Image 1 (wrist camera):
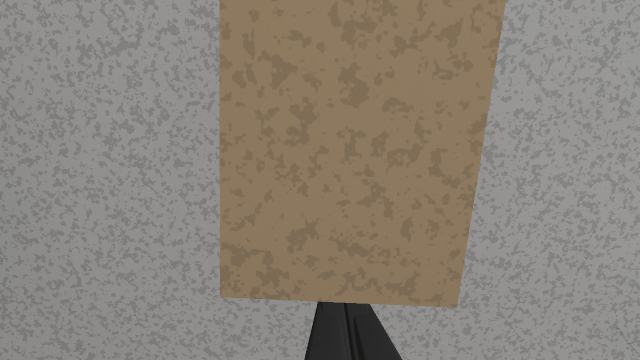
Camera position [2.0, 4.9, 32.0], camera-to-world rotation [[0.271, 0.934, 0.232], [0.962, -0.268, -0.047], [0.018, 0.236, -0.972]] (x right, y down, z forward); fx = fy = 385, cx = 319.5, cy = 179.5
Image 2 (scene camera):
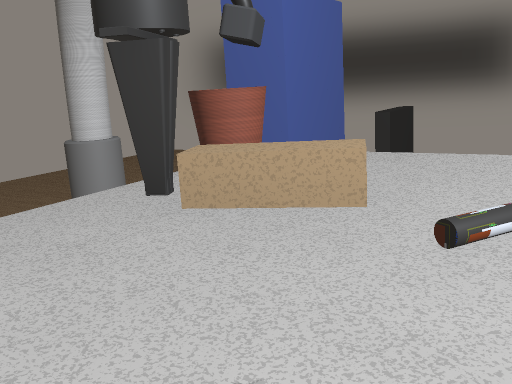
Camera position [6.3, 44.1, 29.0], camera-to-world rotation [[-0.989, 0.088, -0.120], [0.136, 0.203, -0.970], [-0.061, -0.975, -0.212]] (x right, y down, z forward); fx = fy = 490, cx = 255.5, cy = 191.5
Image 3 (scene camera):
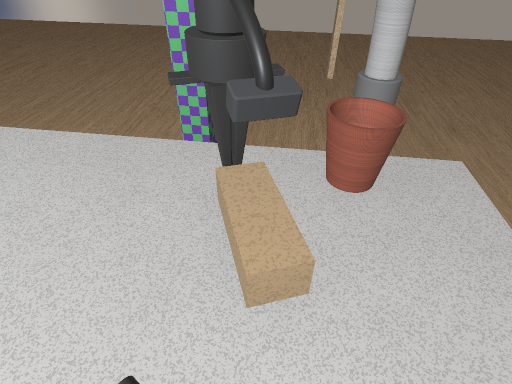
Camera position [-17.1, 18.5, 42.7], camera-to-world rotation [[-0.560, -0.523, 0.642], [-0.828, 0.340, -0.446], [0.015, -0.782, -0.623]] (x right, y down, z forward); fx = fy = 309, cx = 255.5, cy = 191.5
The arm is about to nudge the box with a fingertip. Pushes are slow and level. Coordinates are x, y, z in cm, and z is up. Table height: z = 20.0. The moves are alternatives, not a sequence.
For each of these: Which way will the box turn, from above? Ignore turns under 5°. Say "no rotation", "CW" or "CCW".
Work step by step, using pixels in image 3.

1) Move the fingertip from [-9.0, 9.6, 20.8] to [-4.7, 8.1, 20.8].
Center of mass: [256, 223]
Path: [289, 325] to [271, 275]
The line of the push goes through the center of mass.
That leaves almost no lever to turn it.
Answer: no rotation

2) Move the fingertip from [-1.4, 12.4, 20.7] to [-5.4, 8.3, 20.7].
Center of mass: [256, 223]
Path: [208, 271] to [274, 282]
Looking along the push, its line passes 5.2 cm right of the center of mass.
Pushing on the right turns it counterclockwise.
Answer: CCW

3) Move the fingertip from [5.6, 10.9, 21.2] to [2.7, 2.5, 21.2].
Center of mass: [256, 223]
Path: [189, 214] to [273, 200]
Looking along the push, its line passes 3.8 cm left of the center of mass.
Pushing on the left turns it clockwise.
Answer: CW

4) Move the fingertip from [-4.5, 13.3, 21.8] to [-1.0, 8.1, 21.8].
Center of mass: [256, 223]
Path: [215, 296] to [248, 240]
The line of the push goes through the center of mass.
The fingertip meets that side 53° from head-on, so it slides along it, and the force ends up right of the center of mass.
That turns it counterclockwise.
Answer: CCW

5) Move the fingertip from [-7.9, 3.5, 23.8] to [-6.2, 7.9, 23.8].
Center of mass: [256, 223]
Path: [344, 253] to [288, 263]
Looking along the push, its line passes 6.3 cm left of the center of mass.
Pushing on the left turns it clockwise.
Answer: CW

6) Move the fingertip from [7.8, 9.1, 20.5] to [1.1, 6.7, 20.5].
Center of mass: [256, 223]
Path: [197, 201] to [248, 229]
Looking along the push, its line passes 0.1 cm left of the center of mass.
The fingertip meets that side 51° from head-on, so it slides along it, and the force ends up left of the center of mass.
That turns it clockwise.
Answer: CW

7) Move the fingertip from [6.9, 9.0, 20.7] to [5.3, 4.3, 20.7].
Center of mass: [256, 223]
Path: [201, 204] to [246, 197]
Looking along the push, its line passes 5.6 cm left of the center of mass.
Pushing on the left turns it clockwise.
Answer: CW

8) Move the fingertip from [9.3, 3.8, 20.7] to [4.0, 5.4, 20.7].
Center of mass: [256, 223]
Path: [231, 177] to [244, 207]
The line of the push goes through the center of mass.
That leaves almost no lever to turn it.
Answer: no rotation
